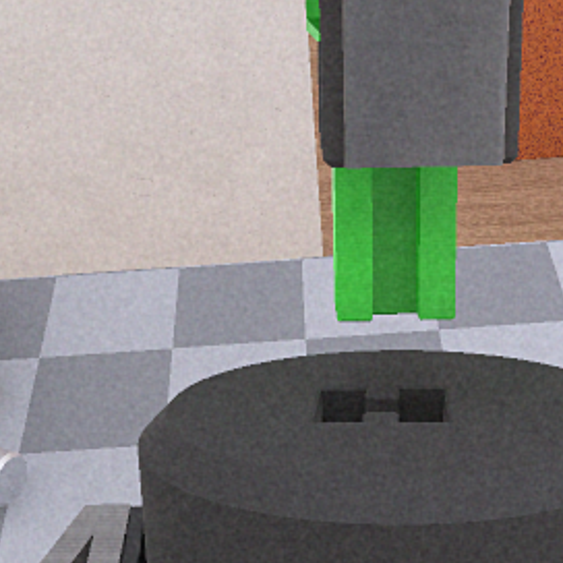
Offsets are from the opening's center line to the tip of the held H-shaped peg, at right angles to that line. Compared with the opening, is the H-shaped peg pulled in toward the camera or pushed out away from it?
Pushed out

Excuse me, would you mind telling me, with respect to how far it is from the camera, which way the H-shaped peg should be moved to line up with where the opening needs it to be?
Nearer the camera

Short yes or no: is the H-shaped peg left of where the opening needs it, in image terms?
No

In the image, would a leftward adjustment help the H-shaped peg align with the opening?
Yes

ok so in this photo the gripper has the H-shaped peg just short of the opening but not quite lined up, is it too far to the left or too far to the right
too far to the right
